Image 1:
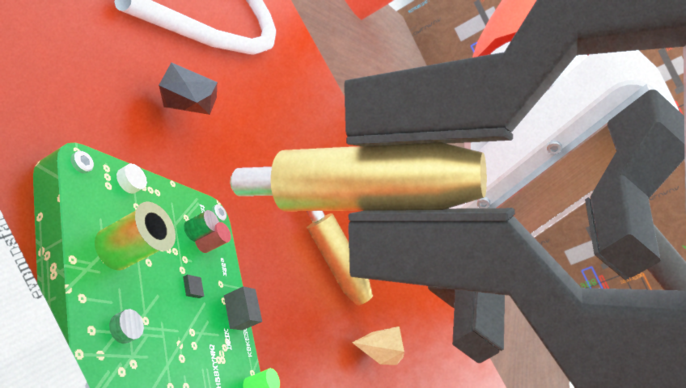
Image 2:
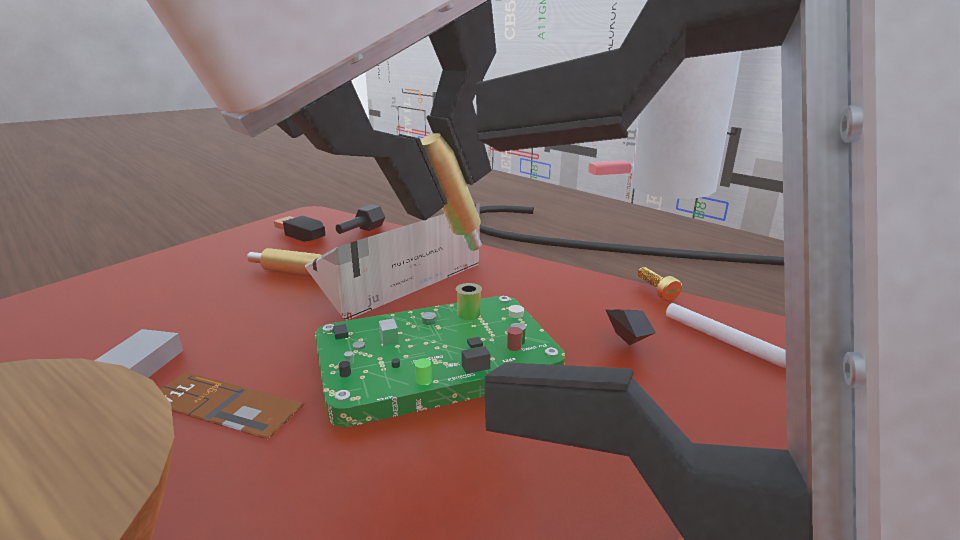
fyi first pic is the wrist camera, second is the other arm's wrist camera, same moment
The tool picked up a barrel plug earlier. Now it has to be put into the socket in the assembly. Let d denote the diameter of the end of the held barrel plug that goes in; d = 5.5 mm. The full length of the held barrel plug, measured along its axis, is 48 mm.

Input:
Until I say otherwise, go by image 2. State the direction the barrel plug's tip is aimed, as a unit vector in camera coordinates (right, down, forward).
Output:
[0.32, 0.74, 0.59]

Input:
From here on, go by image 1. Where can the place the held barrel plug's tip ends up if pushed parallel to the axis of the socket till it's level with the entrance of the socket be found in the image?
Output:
[164, 220]

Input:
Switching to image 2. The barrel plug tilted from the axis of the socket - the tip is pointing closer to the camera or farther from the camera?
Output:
Farther

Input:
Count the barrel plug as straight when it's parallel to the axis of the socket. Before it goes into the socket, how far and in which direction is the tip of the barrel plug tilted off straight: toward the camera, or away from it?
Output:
14° away from the camera

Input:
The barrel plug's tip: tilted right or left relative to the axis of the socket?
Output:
Right

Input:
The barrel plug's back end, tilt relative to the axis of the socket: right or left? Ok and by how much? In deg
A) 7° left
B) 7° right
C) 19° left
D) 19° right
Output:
C

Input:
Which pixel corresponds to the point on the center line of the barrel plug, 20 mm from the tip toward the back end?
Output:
[458, 206]

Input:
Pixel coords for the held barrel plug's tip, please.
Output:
[475, 247]

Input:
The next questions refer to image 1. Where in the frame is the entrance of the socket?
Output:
[155, 226]

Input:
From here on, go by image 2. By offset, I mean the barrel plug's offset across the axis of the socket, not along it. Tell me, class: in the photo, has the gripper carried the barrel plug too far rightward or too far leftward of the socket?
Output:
It has carried it too far rightward.

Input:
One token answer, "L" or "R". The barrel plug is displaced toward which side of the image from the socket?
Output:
R

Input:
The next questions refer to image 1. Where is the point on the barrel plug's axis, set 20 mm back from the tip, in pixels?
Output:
[329, 179]

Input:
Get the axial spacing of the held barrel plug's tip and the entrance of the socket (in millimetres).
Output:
19

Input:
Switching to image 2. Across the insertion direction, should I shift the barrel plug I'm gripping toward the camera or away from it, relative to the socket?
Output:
I should shift it away from the camera.

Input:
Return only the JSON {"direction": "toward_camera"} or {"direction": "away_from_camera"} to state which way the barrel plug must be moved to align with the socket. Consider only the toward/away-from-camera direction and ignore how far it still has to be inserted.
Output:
{"direction": "away_from_camera"}

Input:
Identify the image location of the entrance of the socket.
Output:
[468, 288]

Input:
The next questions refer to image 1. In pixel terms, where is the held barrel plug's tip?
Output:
[235, 182]

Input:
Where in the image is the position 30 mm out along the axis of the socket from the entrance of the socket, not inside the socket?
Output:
[275, 161]

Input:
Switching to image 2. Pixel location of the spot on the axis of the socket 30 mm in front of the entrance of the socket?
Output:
[468, 219]

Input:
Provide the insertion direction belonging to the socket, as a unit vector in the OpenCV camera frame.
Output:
[-0.01, 0.91, 0.41]

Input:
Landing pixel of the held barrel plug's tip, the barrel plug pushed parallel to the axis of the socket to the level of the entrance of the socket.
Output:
[475, 290]

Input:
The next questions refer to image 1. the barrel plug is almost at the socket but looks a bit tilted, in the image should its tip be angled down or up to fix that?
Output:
its tip should be angled down.

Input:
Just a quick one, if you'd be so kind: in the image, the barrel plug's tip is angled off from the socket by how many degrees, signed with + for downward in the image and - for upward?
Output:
-23°
